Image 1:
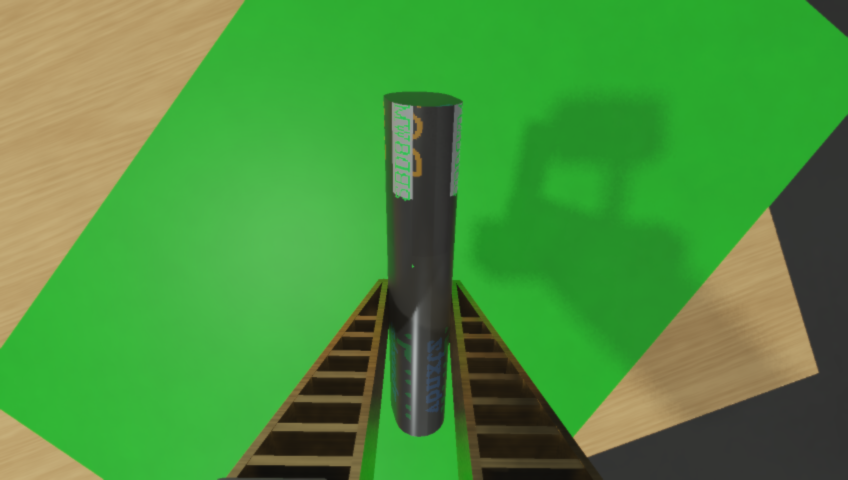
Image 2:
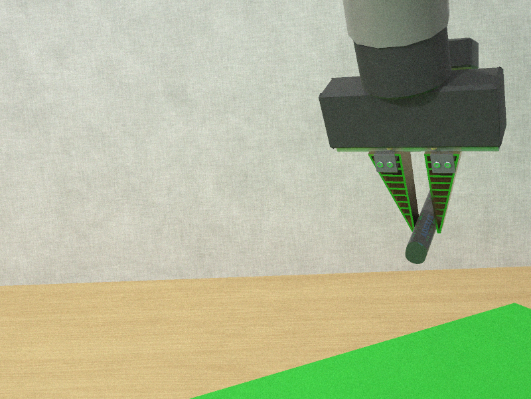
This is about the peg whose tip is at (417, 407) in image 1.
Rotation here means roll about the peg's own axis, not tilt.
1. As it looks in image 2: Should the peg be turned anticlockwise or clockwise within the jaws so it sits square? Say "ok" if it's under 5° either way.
anticlockwise
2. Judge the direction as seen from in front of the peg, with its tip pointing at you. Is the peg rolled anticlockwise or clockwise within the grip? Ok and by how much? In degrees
17° clockwise
